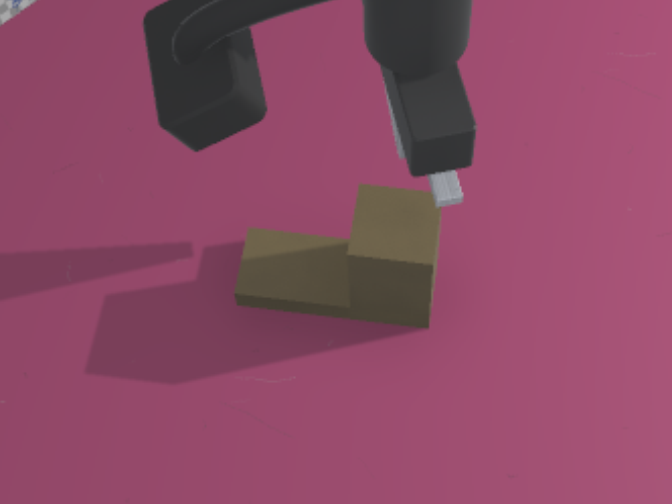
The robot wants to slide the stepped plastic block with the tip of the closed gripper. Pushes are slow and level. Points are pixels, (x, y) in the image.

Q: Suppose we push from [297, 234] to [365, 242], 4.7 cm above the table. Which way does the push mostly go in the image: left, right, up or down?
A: right

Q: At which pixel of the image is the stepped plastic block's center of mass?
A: [372, 261]

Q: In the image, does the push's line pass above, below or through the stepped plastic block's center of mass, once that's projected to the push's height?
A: Through it

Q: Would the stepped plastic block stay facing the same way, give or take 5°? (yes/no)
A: yes
